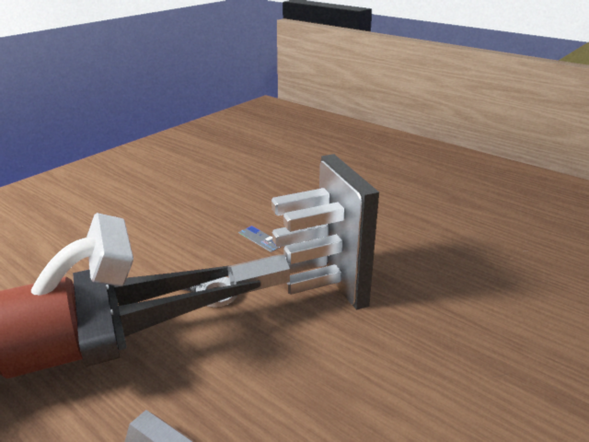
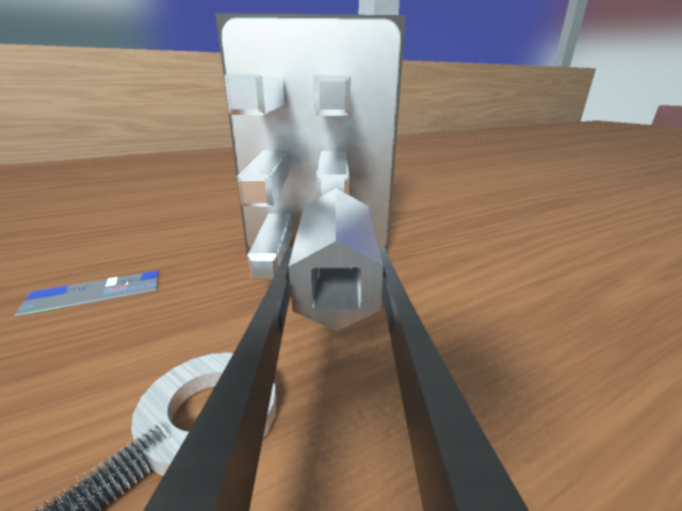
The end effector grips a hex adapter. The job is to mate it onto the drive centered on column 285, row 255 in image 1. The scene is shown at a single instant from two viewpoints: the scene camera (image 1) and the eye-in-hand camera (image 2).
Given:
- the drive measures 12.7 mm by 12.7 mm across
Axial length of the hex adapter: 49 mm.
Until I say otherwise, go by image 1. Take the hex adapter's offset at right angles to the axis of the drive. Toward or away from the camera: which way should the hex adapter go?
Toward the camera
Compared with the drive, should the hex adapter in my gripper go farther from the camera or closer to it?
It should go closer to the camera.
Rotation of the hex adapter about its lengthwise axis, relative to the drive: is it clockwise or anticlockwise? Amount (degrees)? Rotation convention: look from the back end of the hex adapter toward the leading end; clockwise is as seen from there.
Anticlockwise, 1°
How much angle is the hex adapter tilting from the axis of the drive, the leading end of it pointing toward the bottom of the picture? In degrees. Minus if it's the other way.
0
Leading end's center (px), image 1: (284, 268)
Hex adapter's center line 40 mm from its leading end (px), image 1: (241, 278)
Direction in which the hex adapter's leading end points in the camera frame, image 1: [0.93, -0.19, 0.33]
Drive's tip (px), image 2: (332, 192)
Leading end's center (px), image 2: (336, 223)
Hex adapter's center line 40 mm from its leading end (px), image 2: (336, 273)
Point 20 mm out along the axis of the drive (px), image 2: (332, 209)
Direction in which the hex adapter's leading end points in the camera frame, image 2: [-0.01, -0.45, 0.90]
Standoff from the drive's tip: 1.5 mm
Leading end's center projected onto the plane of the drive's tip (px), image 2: (336, 221)
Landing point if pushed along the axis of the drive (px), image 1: (286, 267)
